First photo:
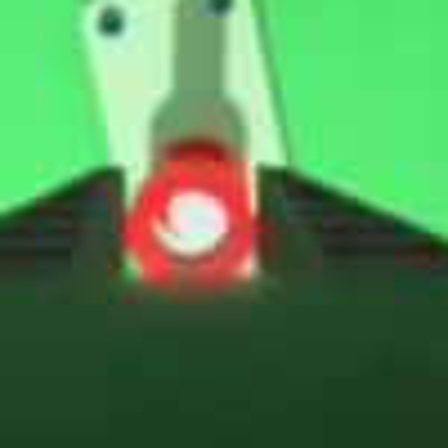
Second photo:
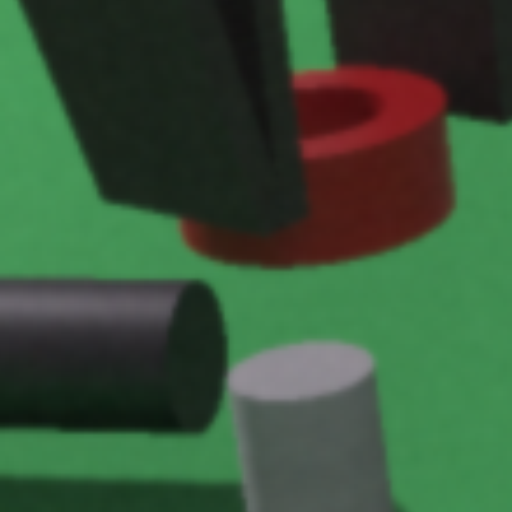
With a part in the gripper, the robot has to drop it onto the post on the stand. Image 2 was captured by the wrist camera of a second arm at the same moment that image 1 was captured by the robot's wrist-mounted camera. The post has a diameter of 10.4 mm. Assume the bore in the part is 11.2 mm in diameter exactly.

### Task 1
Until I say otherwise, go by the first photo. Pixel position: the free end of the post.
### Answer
(200, 214)
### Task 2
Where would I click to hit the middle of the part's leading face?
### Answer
(190, 218)
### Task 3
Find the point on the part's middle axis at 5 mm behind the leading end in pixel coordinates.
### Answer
(190, 226)
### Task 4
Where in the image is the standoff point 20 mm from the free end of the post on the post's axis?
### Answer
(203, 247)
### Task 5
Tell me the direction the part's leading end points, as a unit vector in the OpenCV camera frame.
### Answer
[-0.02, -0.14, 0.99]
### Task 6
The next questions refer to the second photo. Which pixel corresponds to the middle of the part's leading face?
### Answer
(319, 219)
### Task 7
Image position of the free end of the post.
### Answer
(300, 370)
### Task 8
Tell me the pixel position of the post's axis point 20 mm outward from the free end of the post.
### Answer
(260, 98)
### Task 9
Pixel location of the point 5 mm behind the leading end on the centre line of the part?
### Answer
(309, 150)
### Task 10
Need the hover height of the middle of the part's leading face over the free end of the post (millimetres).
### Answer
11.0
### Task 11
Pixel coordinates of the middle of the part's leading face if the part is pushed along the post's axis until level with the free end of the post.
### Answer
(340, 366)
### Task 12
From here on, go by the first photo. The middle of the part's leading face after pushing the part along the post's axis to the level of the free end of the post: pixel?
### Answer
(189, 202)
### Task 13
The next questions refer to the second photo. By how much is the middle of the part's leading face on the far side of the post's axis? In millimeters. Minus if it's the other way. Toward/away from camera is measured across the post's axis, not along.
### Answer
-0.3
